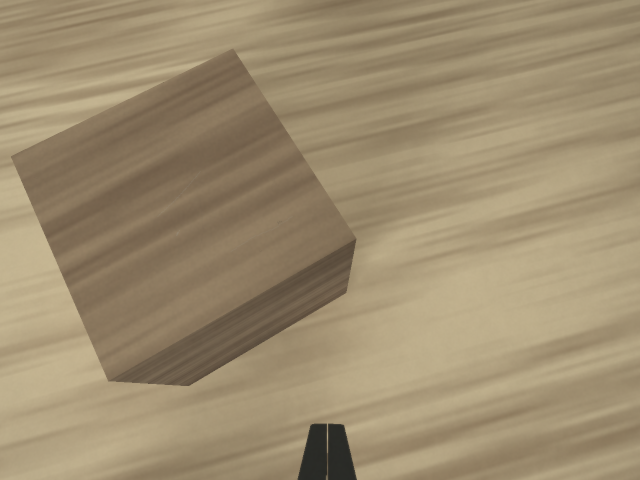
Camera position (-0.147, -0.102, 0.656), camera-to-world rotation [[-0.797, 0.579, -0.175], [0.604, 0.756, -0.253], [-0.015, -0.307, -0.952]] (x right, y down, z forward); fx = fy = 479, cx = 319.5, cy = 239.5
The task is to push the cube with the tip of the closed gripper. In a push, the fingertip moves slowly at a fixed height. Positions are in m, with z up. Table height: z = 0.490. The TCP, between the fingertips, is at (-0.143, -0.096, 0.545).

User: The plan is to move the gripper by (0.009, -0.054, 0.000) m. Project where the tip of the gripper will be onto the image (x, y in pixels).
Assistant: (162, 263)

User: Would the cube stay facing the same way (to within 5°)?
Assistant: No

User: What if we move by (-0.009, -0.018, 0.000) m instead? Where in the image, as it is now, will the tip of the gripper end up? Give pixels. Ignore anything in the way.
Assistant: (309, 340)

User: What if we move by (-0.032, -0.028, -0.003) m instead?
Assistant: (362, 251)

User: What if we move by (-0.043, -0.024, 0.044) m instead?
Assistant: (447, 143)

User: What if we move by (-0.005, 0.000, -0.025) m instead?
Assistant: (342, 411)

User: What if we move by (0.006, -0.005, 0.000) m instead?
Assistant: (289, 427)

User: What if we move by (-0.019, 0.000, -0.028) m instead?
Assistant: (380, 380)

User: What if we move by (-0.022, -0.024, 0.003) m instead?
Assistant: (339, 282)
